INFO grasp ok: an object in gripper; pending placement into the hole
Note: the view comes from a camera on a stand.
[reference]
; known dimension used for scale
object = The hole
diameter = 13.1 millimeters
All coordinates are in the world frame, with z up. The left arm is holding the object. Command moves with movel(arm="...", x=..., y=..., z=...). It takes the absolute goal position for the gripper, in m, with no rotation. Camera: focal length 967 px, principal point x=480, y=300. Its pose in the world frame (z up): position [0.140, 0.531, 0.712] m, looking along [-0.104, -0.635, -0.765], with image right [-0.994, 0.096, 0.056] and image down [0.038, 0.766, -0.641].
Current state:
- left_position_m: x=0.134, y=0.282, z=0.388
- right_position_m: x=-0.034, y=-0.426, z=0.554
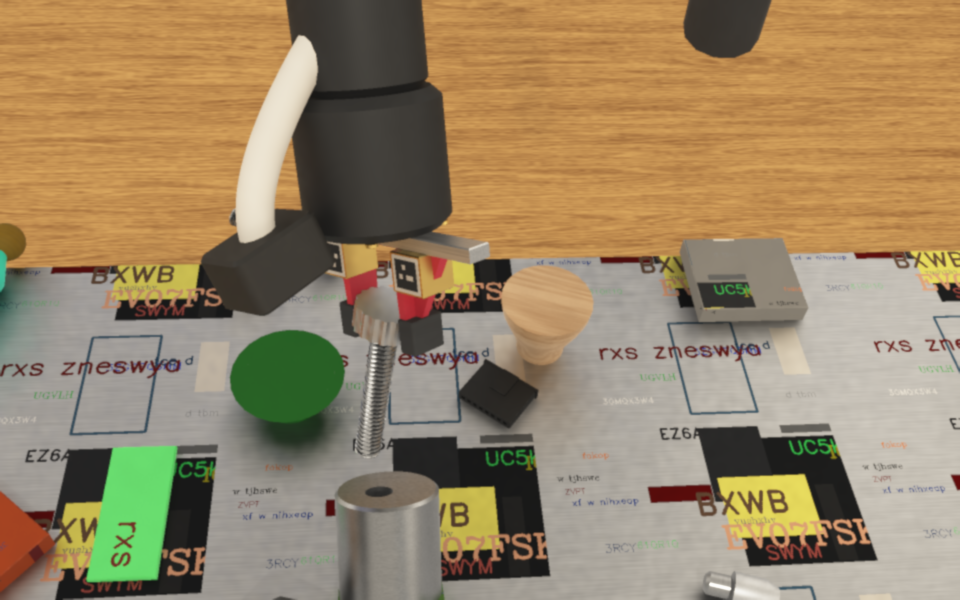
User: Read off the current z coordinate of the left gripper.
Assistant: 0.388
